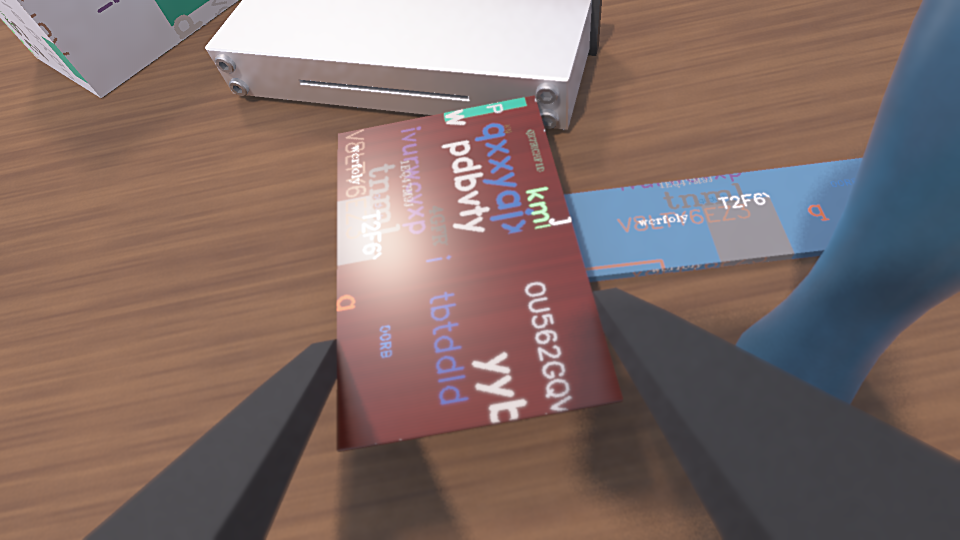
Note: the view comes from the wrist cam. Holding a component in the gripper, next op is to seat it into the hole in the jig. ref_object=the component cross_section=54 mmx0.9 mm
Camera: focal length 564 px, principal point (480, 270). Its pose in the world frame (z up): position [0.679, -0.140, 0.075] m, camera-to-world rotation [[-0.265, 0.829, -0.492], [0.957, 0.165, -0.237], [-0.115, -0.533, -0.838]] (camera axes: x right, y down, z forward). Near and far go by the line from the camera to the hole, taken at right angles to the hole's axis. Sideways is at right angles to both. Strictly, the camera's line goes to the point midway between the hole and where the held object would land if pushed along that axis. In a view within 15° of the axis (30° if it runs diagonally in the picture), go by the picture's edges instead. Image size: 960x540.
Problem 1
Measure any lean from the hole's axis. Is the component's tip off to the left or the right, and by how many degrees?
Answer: The left, 20°
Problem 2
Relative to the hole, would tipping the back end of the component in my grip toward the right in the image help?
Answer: No
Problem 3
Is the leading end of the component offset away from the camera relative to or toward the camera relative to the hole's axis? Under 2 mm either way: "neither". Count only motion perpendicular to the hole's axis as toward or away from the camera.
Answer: toward
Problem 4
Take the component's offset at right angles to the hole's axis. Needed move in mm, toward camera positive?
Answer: -15.4 mm
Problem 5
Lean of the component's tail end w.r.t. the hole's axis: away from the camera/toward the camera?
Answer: toward
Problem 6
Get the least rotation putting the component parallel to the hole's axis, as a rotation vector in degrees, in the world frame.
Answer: [0, 0, -23]
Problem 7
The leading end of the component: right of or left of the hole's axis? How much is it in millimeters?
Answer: right, 16.7 mm
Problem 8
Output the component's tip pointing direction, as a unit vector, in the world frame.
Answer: [-0.92, -0.40, -0.01]
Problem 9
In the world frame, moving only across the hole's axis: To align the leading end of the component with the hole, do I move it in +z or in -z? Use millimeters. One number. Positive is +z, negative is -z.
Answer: -4.3
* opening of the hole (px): (380, 89)
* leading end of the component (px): (436, 115)
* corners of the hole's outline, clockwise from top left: (302, 80), (464, 96), (465, 99), (303, 83)
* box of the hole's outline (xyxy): [302, 80, 465, 99]
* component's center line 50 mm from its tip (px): (457, 267)
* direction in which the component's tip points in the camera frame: [-0.14, -0.82, 0.55]
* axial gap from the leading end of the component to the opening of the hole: 12.4 mm
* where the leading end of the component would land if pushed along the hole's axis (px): (449, 84)
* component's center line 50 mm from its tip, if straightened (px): (368, 269)
